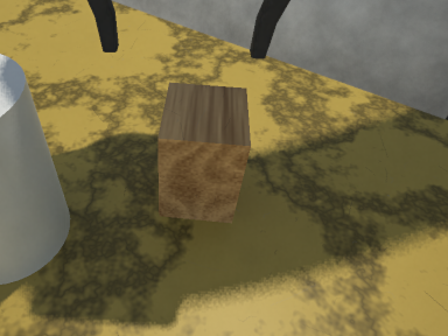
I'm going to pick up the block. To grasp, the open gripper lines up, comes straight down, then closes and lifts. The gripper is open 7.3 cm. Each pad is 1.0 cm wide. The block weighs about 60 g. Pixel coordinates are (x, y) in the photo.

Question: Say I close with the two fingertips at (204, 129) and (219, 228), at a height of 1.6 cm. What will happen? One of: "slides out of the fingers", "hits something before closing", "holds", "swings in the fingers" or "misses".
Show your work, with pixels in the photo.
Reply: Way in: clear.
The fingers overlap it by 4.1 cm from their tips.
Width at the pads: 4.4 cm
Once gripped, the pads press on it about 10° from head-on.
Weight: about 60 g
Center of mass: (201, 154), 0.6 cm horizontally from the middle of where it's gripped
The pads can hold that.
Answer: holds
